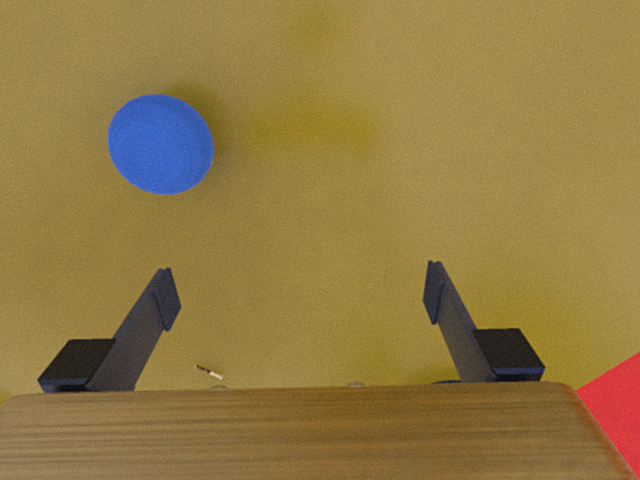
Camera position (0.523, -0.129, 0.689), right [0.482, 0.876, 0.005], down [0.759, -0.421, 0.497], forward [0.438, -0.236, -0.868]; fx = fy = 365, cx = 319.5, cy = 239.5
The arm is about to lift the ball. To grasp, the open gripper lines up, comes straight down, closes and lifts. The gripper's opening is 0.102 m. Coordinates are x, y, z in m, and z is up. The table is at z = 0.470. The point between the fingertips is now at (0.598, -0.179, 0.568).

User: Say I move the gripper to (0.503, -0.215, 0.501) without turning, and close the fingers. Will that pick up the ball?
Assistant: No

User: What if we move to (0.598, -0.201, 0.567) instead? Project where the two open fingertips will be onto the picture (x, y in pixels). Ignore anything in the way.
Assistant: (137, 305) and (375, 299)

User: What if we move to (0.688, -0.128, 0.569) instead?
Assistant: (380, 377) and (593, 372)

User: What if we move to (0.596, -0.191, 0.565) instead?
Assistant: (154, 289) and (395, 283)

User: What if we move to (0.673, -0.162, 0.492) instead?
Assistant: (307, 286) and (460, 282)

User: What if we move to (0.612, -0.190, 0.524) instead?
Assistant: (206, 264) and (395, 258)

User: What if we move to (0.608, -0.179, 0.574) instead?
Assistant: (186, 313) and (437, 306)

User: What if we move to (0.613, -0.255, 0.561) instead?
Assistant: (81, 360) and (287, 355)
